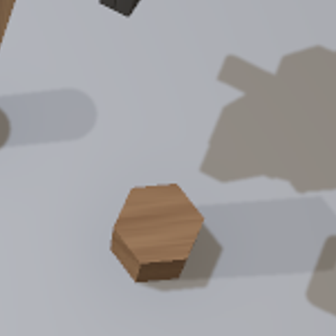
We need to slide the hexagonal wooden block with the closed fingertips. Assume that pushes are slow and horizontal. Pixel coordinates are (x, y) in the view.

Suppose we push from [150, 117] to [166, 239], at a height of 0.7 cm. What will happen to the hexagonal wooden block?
It slides, and turns clockwise by about 35° (seen from above).
